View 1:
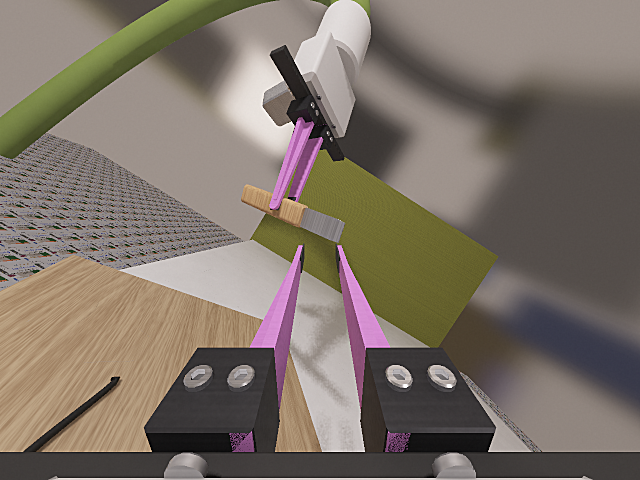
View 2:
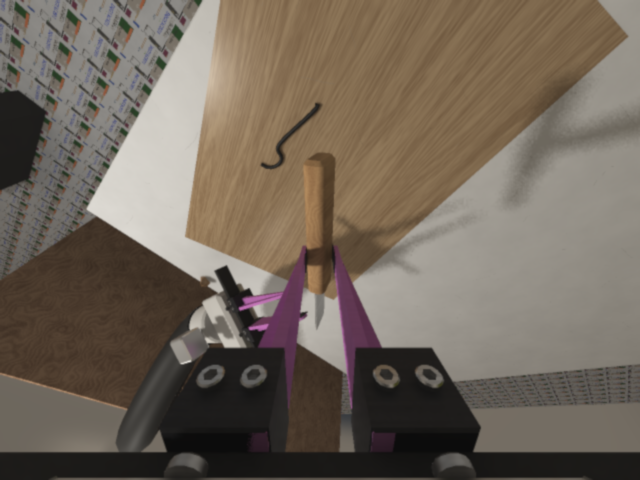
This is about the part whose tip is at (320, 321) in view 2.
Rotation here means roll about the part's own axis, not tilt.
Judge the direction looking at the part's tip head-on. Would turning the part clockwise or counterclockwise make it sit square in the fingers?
Clockwise
